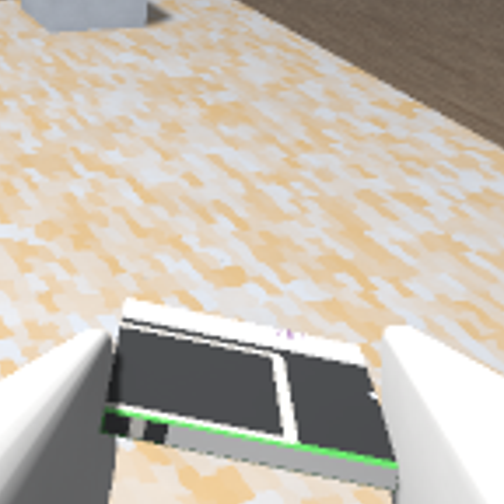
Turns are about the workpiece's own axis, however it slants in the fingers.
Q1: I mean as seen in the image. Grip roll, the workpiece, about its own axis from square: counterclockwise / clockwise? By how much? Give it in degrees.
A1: Clockwise, 13 deg

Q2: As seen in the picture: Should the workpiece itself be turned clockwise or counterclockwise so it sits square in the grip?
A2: Counterclockwise

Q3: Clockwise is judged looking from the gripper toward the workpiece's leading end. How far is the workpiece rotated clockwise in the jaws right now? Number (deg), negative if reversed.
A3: 13

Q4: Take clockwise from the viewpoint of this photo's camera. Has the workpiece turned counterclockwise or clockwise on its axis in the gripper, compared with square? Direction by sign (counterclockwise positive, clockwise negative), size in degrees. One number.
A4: -13
